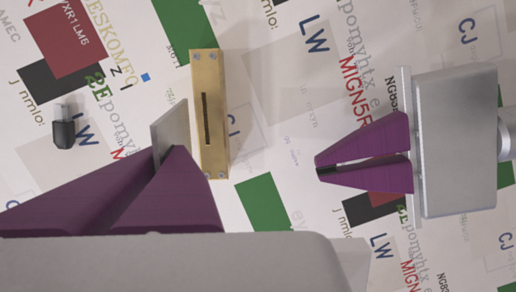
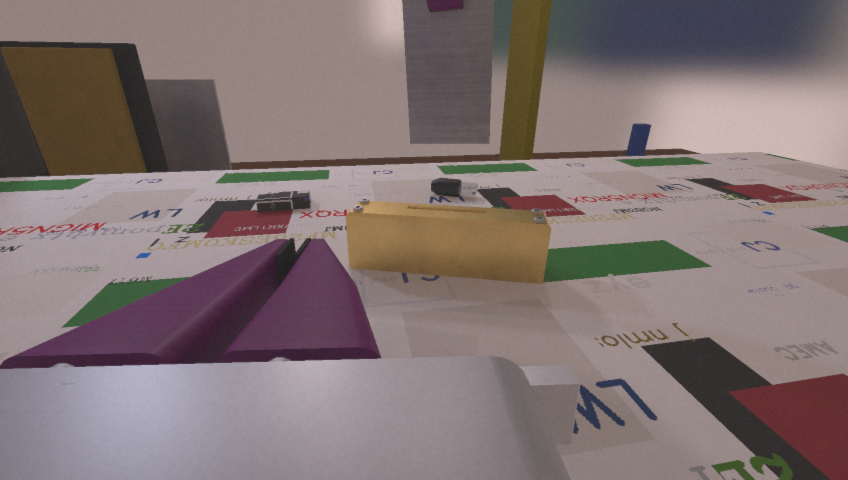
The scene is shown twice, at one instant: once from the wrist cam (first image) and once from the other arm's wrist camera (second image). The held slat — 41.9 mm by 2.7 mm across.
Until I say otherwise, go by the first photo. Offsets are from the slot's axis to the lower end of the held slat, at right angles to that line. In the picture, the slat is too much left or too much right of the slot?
Too much left
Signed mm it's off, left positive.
6.8 mm
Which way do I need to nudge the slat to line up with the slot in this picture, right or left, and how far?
Right, 6.8 mm
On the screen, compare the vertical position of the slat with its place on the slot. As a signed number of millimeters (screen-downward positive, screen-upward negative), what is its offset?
+0.9 mm
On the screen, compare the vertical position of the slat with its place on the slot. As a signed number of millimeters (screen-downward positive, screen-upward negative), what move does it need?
-0.9 mm
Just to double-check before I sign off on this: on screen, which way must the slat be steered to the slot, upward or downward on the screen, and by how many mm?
Upward, 0.9 mm
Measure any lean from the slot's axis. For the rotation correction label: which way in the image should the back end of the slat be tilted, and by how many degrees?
Left, 3°
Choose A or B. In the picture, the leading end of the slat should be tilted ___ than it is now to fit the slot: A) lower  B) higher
A
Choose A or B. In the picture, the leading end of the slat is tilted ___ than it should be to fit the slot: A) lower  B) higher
B
